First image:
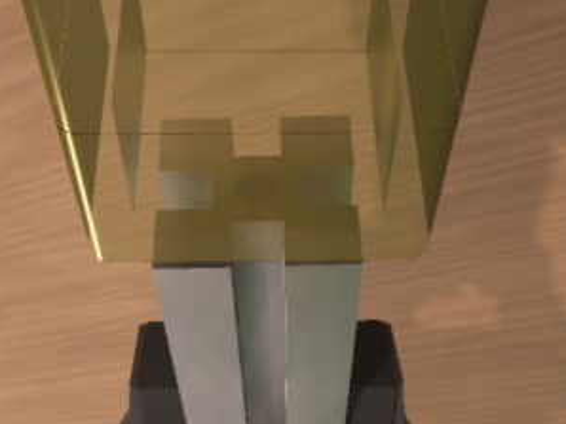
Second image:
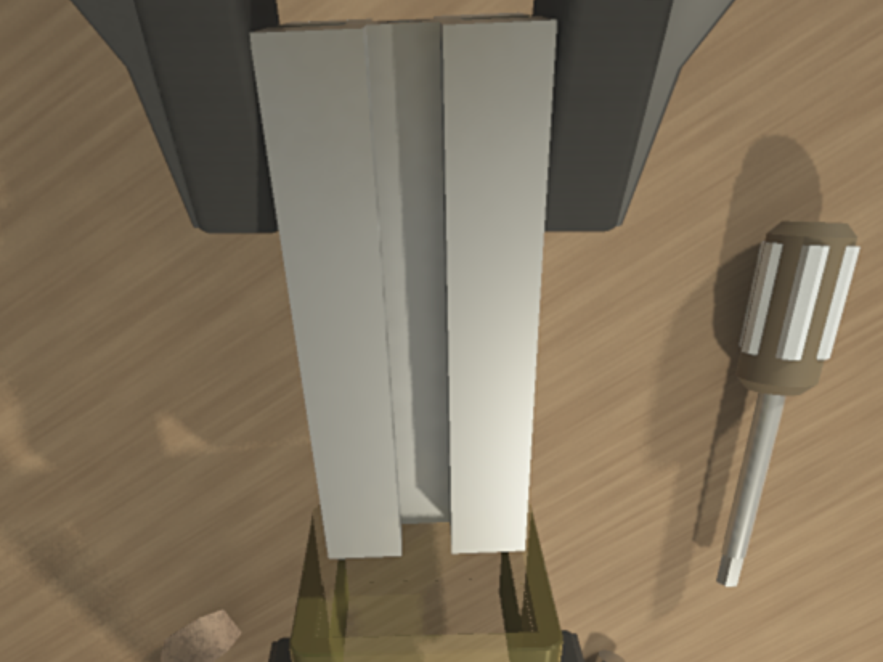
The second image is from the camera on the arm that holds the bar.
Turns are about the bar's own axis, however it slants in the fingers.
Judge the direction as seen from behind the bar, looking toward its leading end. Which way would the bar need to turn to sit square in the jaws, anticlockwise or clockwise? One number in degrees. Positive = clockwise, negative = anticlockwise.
0
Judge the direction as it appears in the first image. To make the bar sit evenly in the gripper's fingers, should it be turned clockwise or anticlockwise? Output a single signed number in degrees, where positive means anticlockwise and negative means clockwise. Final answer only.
0
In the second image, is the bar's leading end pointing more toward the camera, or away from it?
away
